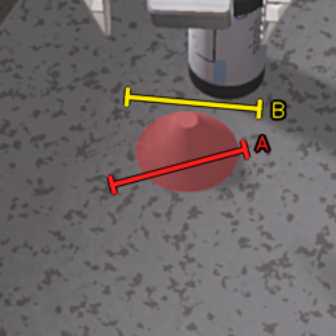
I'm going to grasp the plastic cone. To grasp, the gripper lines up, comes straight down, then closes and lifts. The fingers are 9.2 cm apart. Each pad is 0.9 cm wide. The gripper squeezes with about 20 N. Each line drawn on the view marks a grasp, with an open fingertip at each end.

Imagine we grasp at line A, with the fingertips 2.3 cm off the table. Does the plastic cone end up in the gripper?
No.
